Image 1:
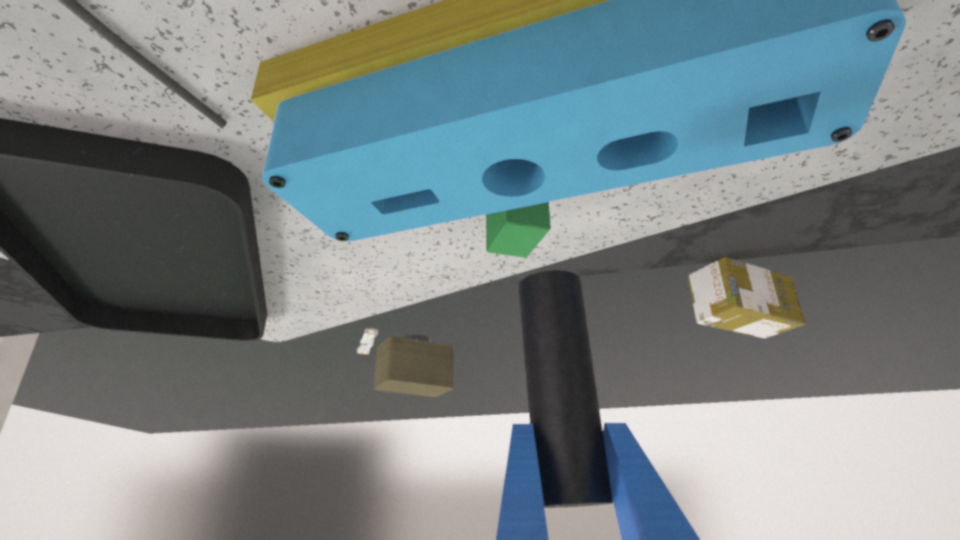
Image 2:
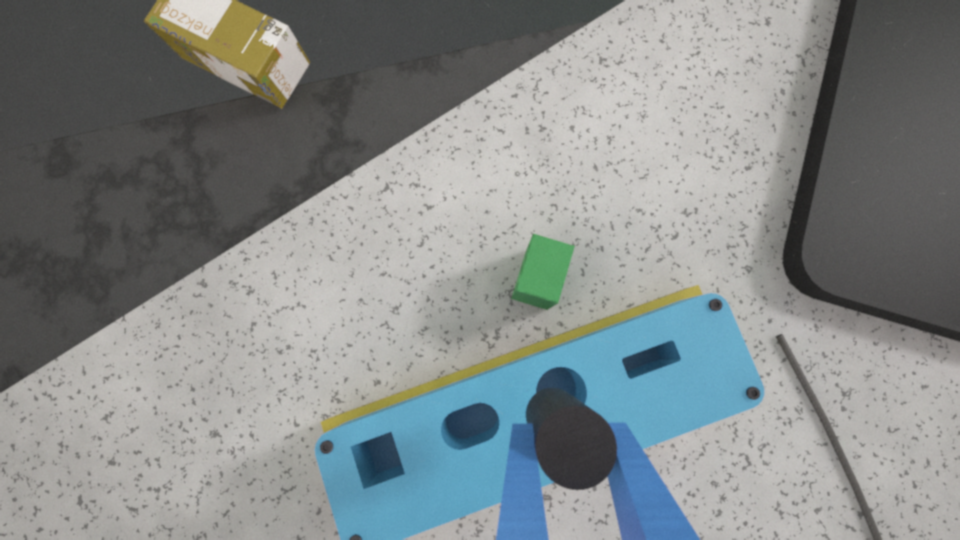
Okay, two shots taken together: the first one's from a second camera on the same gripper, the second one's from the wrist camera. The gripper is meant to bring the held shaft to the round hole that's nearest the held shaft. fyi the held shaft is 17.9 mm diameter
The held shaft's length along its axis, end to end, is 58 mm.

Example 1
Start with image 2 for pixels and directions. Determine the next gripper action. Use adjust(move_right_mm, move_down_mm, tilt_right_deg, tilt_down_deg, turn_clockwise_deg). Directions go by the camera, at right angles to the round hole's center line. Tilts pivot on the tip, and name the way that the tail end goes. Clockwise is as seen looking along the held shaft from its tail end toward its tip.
adjust(8.6, -4.1, 2, 0, 0)
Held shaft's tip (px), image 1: [549, 284]
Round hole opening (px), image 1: [513, 178]
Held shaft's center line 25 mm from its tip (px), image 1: [559, 369]
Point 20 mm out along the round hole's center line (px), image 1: [515, 231]
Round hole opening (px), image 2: [561, 392]
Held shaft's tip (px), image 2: [552, 415]
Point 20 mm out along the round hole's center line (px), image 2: [569, 397]
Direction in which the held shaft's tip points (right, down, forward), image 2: [0.05, 0.15, 0.99]
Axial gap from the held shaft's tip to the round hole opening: 39.8 mm
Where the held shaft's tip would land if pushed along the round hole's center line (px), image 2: [540, 402]
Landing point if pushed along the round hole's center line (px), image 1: [541, 170]
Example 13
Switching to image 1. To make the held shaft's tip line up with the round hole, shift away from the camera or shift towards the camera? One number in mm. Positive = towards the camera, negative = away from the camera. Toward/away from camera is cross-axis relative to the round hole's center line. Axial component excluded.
-3.1
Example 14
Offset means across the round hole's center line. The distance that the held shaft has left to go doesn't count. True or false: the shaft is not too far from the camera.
True
